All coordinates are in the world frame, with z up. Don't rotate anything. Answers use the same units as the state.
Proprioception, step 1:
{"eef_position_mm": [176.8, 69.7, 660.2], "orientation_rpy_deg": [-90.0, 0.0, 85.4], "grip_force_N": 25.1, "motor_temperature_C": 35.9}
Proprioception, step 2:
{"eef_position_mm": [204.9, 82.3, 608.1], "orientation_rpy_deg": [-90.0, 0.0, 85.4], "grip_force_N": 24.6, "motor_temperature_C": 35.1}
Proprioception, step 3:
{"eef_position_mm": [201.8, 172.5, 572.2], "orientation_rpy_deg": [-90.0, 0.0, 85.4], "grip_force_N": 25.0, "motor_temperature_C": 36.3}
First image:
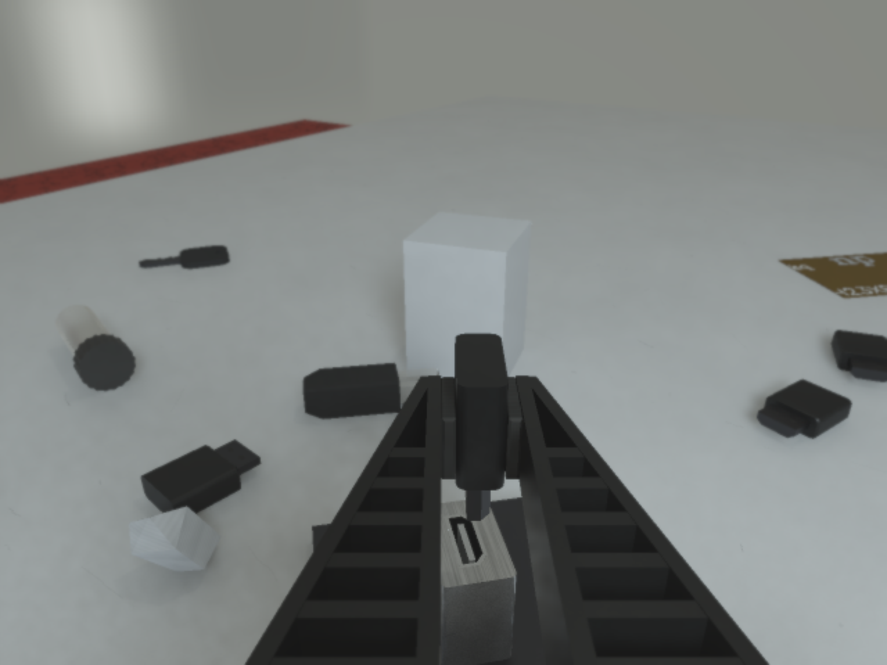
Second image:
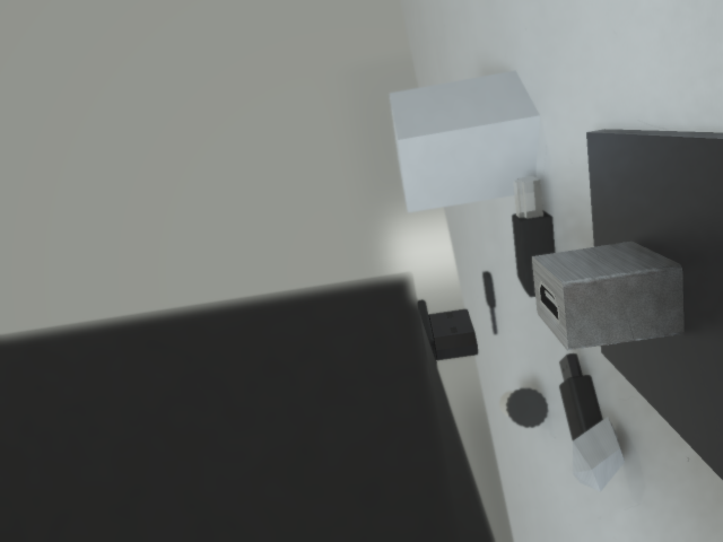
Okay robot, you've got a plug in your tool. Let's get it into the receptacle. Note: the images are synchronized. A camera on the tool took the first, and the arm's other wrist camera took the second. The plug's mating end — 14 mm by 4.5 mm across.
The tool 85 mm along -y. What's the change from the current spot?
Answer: [0.0, -85.0, 0.0]
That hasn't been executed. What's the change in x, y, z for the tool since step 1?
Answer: [25.0, 102.8, -88.0]
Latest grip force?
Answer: 25.0 N
